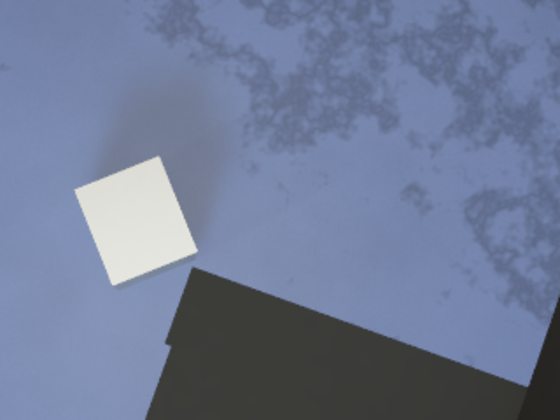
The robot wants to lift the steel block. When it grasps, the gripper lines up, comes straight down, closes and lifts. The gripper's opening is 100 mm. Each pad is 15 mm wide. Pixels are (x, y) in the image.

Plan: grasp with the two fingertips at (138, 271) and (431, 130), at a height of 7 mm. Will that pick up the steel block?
No
